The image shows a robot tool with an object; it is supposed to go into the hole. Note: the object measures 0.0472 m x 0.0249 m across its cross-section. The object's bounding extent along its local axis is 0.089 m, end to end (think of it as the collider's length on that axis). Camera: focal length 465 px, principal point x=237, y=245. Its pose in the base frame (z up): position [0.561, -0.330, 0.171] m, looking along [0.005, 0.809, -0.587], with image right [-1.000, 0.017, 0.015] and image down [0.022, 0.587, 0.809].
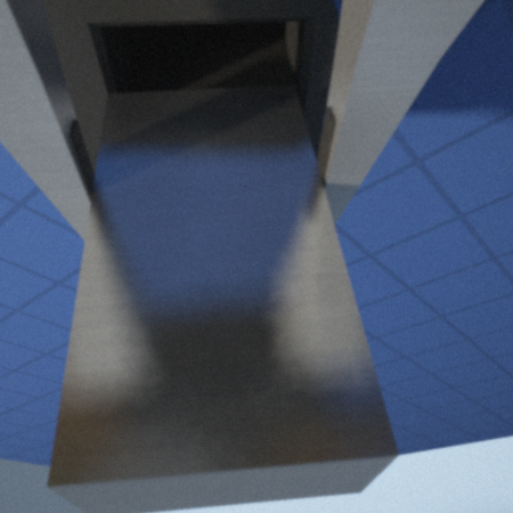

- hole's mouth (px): x=206, y=77
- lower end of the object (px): x=204, y=129
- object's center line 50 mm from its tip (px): x=214, y=280
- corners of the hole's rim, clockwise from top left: x=98, y=31, x=306, y=25, x=296, y=116, x=122, y=120
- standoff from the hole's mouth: 3.2 mm
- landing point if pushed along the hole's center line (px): x=205, y=121
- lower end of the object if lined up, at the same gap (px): x=205, y=85
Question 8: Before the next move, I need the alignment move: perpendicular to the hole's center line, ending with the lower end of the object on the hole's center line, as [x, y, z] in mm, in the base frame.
[-1.3, -13.9, 0.0]
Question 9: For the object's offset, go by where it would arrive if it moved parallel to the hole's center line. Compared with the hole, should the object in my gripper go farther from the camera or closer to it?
It should go closer to the camera.
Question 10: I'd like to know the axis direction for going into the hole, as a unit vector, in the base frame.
[0.00, 0.00, -1.00]
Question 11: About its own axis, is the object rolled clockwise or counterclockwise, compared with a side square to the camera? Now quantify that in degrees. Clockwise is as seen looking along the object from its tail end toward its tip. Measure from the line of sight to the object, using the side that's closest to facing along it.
0 degrees
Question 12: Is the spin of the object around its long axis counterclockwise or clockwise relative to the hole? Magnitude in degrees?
clockwise, 1 degree
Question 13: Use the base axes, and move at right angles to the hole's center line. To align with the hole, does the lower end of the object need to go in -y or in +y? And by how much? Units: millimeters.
-y, 13.9 mm
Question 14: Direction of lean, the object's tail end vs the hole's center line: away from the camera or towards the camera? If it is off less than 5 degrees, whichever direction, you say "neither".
neither
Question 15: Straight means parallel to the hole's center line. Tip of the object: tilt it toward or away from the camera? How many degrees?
Toward, 3°
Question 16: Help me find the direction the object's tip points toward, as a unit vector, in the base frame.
[0.07, 0.04, -1.00]
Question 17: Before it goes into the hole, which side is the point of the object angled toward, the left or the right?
It's angled toward the left.
